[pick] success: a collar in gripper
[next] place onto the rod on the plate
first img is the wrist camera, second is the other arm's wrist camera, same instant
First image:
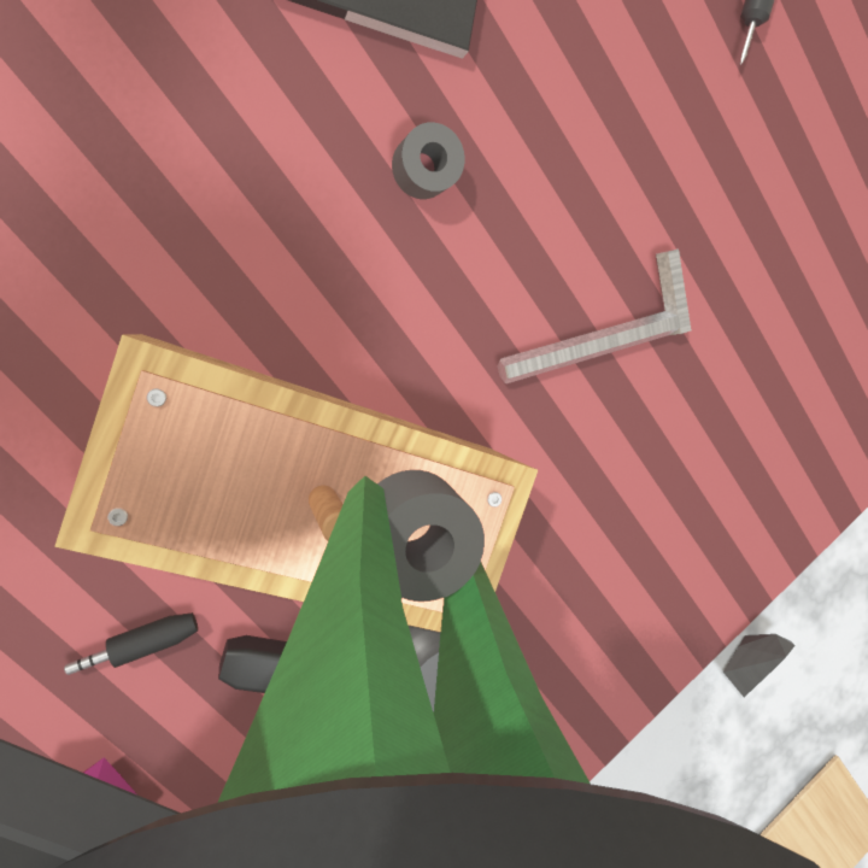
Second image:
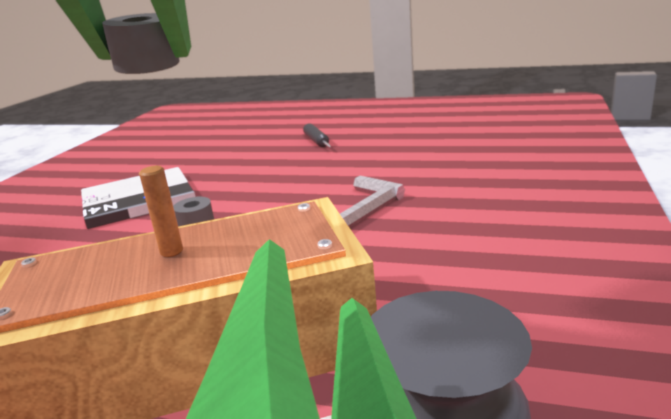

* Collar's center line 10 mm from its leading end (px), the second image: (140, 33)
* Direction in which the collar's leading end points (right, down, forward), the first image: [-0.28, -0.24, 0.93]
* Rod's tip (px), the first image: (339, 529)
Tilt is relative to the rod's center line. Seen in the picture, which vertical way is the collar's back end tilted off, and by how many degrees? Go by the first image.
Down, 6°
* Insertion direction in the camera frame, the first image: [-0.29, -0.15, 0.95]
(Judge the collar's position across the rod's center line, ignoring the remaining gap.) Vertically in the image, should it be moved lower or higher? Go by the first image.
Lower
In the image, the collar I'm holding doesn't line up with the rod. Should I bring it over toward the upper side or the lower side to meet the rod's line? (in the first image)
lower
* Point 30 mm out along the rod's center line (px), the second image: (127, 76)
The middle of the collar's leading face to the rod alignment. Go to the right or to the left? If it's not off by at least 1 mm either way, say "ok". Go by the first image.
Left
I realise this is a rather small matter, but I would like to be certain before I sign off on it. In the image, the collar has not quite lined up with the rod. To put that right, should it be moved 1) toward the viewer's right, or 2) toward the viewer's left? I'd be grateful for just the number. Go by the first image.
2
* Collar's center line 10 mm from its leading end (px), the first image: (423, 539)
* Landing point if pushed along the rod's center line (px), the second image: (168, 154)
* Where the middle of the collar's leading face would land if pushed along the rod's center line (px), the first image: (377, 485)
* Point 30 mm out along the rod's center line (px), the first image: (363, 572)
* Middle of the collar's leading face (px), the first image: (409, 519)
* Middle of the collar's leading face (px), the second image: (147, 65)
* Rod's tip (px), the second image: (151, 169)
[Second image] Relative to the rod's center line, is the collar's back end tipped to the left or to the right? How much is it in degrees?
1° right
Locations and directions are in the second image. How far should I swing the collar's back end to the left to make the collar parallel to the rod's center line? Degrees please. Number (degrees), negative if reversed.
1
